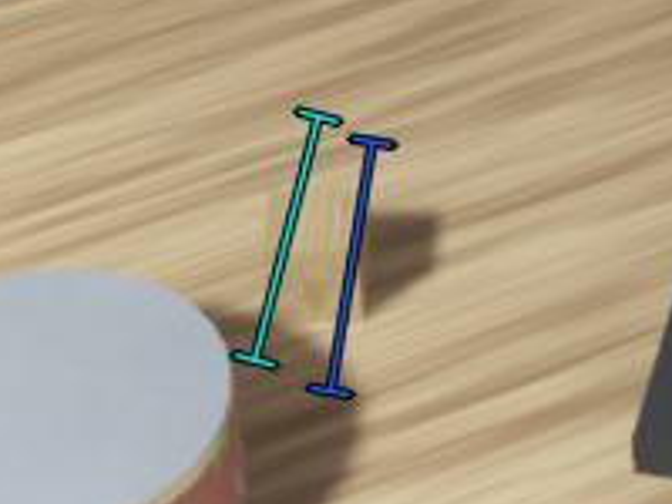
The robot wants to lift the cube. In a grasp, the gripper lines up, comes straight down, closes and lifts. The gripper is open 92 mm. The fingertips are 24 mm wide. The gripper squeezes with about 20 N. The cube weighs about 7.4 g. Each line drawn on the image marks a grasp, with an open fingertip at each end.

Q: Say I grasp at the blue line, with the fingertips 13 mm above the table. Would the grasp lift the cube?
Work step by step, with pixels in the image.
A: Open fingertips: (330, 391) and (372, 142)
Way in: clear.
The fingers overlap it by 10 mm from their tips.
Width at the pads: 22 mm
Once gripped, the pads press on it head-on.
Weight: about 7.4 g
Center of mass: (315, 255), 7 mm horizontally from the middle of where it's gripped
The pads can hold that.
Answer: Yes
